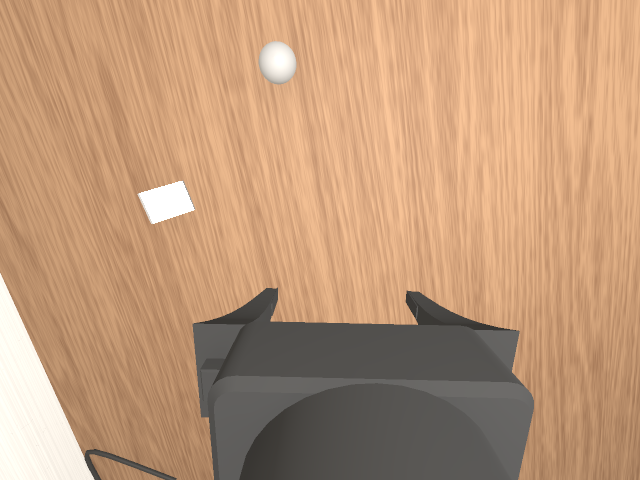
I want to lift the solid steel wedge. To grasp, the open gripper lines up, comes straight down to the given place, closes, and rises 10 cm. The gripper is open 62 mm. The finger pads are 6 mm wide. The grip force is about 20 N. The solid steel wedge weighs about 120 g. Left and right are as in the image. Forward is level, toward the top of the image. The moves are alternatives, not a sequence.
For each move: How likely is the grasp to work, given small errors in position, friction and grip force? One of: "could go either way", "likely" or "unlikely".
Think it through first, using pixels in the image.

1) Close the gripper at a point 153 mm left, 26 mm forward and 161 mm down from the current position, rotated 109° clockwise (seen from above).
Open fingertips: [168, 229] and [183, 169]
Their height above the table: 12 mm
Way in: clear.
The fingers overlap it by 5 mm from their tips.
They meet a corner or a slope.
That's too steep for friction to hold.
Answer: unlikely

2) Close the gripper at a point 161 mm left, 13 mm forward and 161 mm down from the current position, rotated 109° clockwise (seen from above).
Open fingertips: [162, 242] and [176, 184]
Their height above the table: 12 mm
Way in: clear.
The fingers overlap it by 7 mm from their tips.
They meet a corner or a slope.
That's too steep for friction to hold.
Answer: unlikely
